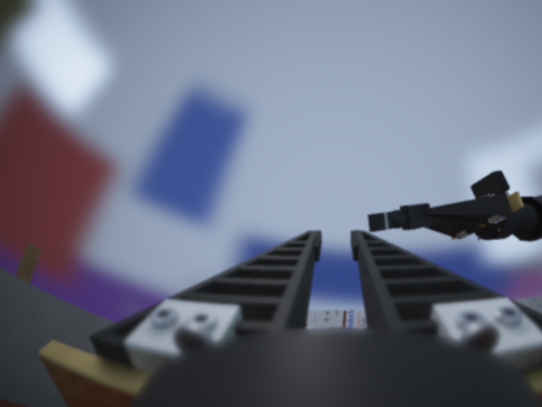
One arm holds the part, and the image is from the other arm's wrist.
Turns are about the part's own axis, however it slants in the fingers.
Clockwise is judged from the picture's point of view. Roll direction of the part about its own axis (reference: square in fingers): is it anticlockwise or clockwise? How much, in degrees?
19° clockwise
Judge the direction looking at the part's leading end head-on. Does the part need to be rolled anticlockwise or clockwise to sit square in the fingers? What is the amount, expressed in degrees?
19° anticlockwise
